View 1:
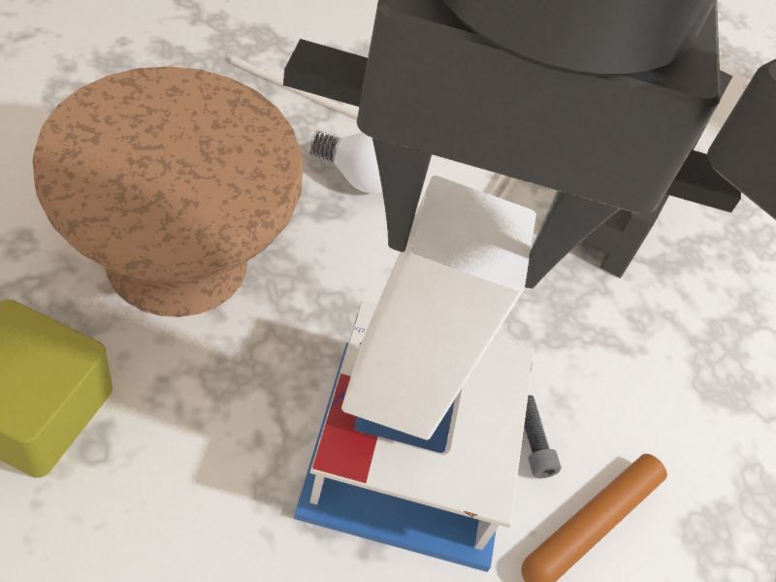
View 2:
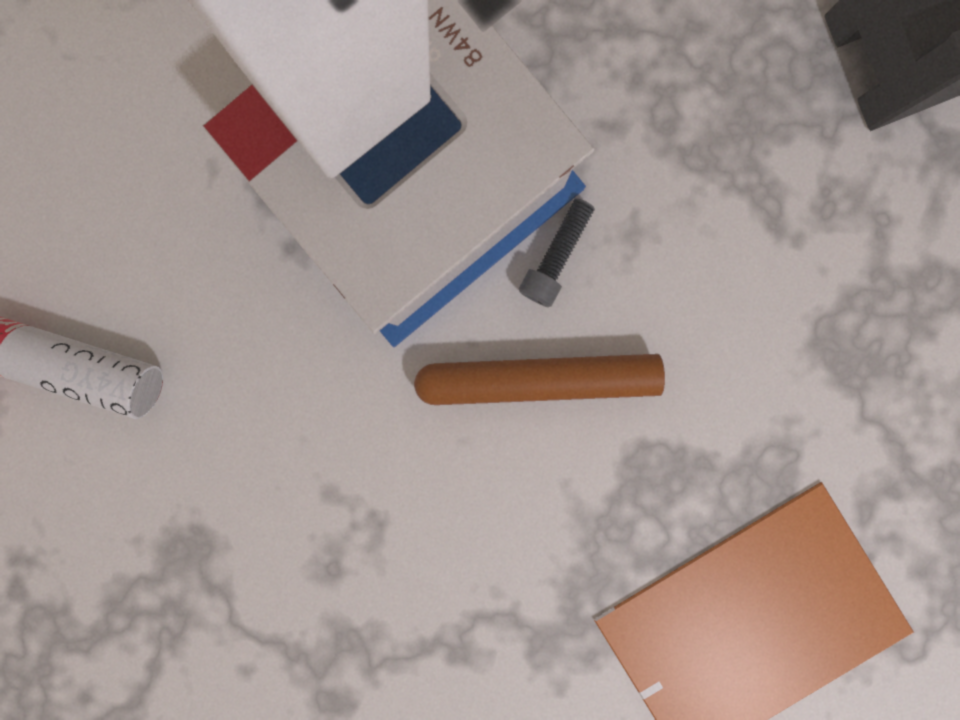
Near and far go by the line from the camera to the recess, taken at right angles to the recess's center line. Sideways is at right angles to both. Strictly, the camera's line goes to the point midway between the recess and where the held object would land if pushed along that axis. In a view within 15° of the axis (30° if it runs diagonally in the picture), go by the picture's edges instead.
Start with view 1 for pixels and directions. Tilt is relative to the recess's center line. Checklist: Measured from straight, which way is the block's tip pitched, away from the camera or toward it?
The tip is pitched 2° toward the camera.
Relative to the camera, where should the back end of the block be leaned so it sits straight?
Toward the camera
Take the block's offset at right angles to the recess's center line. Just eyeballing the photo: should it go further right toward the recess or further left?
It should go further right.
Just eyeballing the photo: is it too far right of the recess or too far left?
It's too far left.
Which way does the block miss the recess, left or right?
left
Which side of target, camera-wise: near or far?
Near.
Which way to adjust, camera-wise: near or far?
Far.
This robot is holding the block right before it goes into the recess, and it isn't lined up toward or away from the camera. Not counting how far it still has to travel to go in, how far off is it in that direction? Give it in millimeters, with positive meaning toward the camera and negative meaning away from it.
+3.8 mm
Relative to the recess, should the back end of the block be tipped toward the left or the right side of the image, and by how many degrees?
Toward the left side, 5 degrees
